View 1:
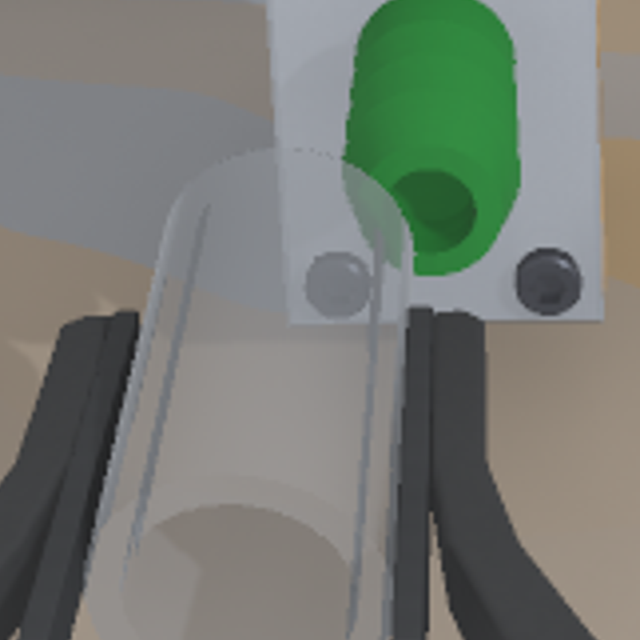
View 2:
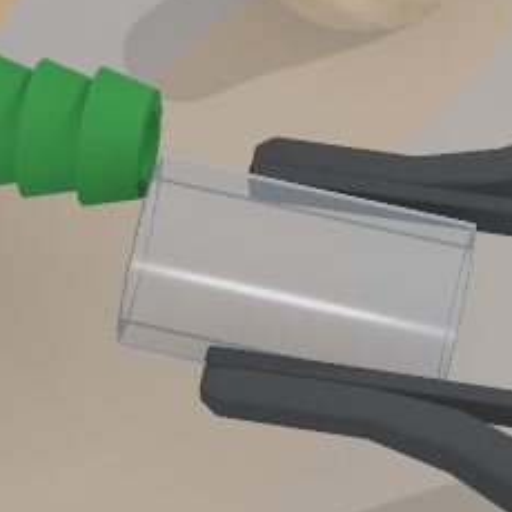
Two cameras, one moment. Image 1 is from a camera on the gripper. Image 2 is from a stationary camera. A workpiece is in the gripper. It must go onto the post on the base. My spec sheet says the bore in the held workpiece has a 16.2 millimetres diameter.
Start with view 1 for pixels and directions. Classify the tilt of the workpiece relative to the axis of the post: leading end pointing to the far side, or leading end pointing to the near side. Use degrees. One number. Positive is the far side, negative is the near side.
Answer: -6.9
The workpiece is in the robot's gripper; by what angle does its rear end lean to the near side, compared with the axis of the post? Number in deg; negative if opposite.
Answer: -6.9
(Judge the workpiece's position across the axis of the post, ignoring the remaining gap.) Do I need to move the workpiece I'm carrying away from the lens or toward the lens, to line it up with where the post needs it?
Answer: I need to move it toward the lens.
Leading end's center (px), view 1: (289, 251)
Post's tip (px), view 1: (429, 211)
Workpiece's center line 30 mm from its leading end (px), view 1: (247, 537)
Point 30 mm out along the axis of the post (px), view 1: (421, 447)
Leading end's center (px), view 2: (139, 249)
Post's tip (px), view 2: (149, 144)
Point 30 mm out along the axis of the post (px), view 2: (417, 182)
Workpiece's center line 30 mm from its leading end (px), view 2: (409, 309)
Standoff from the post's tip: 1.4 mm
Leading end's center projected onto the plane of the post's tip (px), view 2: (127, 247)
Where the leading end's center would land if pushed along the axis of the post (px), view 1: (290, 241)
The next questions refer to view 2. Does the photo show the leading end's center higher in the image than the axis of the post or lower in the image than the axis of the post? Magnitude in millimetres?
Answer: Lower, 11.6 mm
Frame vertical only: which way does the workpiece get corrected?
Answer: Toward the top
